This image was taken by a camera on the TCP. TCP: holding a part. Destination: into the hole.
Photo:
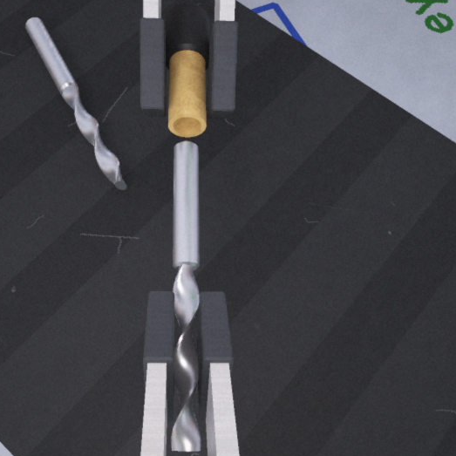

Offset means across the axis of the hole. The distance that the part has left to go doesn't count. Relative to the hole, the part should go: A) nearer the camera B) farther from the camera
A
